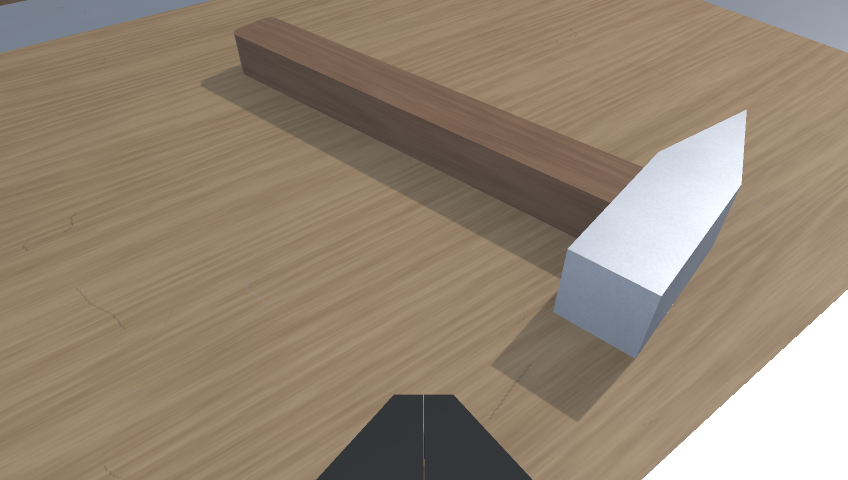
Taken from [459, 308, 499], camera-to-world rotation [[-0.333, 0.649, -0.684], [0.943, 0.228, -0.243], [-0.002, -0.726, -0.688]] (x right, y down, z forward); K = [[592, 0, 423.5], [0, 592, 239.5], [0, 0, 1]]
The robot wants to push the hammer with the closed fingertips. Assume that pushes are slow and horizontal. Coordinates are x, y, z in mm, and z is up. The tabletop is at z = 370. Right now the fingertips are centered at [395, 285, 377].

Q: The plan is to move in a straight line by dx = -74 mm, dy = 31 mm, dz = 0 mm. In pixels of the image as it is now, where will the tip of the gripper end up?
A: [605, 243]

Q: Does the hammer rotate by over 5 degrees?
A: No.

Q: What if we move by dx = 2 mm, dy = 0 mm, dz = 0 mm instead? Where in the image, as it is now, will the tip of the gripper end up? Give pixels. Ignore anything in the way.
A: [420, 434]

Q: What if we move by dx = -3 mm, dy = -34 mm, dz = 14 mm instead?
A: [287, 337]
